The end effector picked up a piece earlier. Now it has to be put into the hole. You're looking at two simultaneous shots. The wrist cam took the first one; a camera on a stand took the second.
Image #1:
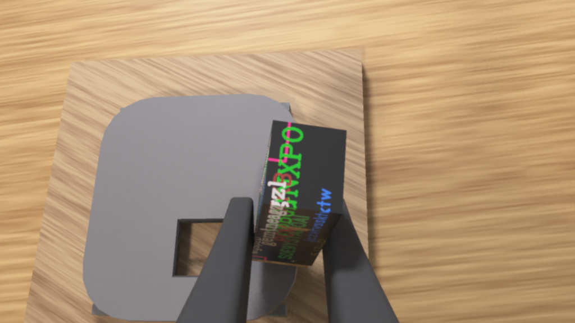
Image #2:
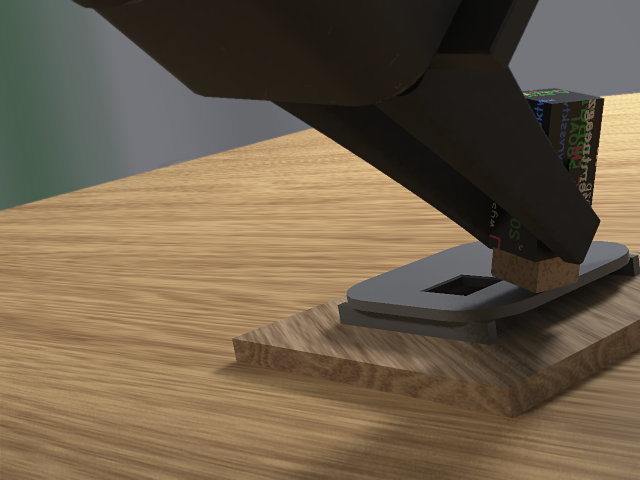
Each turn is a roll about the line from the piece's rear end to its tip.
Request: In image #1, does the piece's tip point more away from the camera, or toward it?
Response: Away
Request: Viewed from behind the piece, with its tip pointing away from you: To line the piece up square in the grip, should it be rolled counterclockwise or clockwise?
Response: Counterclockwise
